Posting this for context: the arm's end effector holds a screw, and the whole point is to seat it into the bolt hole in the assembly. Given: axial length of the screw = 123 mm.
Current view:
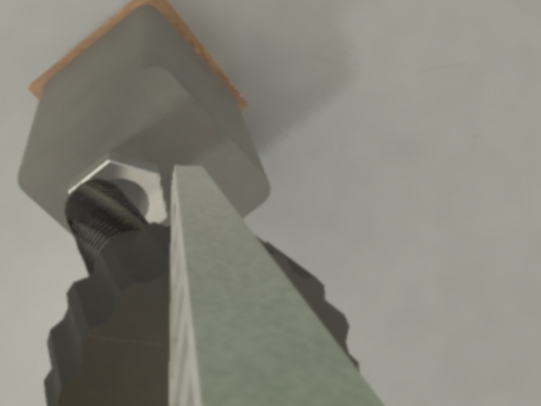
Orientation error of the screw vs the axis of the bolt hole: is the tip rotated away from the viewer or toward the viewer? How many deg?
Away, 19°
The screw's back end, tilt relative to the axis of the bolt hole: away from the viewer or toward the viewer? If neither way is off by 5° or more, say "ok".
Toward
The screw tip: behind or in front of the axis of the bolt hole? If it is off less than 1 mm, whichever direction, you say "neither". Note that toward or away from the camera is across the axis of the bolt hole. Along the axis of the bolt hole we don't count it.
In front
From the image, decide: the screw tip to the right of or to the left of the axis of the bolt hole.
Left
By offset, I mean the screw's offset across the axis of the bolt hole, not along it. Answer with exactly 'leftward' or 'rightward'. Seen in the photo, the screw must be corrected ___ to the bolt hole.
rightward
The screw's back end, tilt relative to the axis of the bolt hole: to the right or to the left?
Right
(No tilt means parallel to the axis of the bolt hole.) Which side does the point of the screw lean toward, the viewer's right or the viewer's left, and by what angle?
The viewer's left, 10°
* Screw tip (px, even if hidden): x=95, y=207
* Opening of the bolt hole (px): x=118, y=205
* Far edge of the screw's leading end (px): x=95, y=235
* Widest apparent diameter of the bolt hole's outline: 61 px
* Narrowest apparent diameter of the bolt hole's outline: 52 px
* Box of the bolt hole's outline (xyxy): [88, 178, 149, 230]
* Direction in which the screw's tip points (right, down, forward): [-0.32, 0.00, 0.95]
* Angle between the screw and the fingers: 27°
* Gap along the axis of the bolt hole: 9.4 mm
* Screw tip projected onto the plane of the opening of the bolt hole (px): x=96, y=192
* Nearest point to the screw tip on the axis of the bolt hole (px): x=118, y=221
